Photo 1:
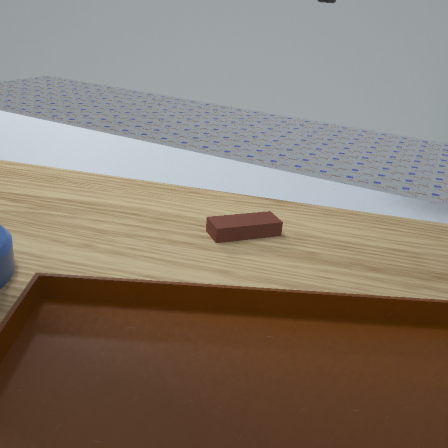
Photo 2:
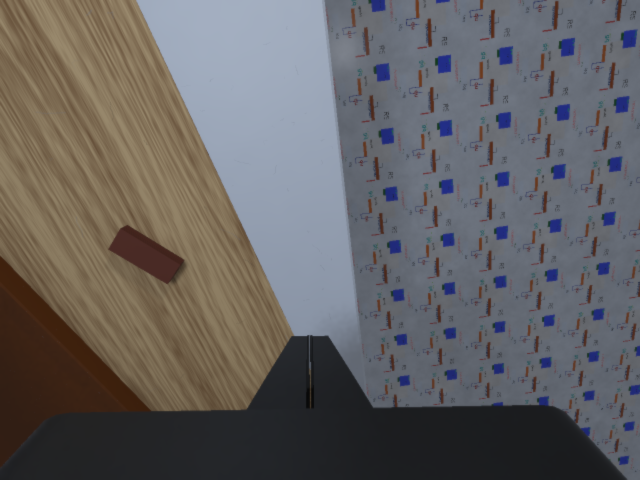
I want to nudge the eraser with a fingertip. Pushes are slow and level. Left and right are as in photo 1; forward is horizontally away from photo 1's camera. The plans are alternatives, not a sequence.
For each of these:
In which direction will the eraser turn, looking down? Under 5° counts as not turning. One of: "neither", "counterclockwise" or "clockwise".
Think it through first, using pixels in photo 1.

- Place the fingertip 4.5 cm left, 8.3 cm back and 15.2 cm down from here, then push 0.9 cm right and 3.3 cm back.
Center of mass: [244, 226]
Path: [259, 208] to [274, 226]
Looking along the push, its line passes 2.2 cm left of the center of mass.
Pushing on the left turns it clockwise.
Answer: clockwise

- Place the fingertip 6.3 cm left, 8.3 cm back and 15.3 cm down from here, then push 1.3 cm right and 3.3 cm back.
Center of mass: [244, 226]
Path: [235, 208] to [254, 227]
Looking along the push, its line passes 0.8 cm left of the center of mass.
Pushing on the left turns it clockwise.
Answer: clockwise

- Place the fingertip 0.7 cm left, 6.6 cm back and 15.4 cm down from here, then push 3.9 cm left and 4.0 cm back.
Center of mass: [244, 226]
Path: [302, 206] to [257, 222]
The line of the push goes through the center of mass.
That leaves almost no lever to turn it.
Answer: neither
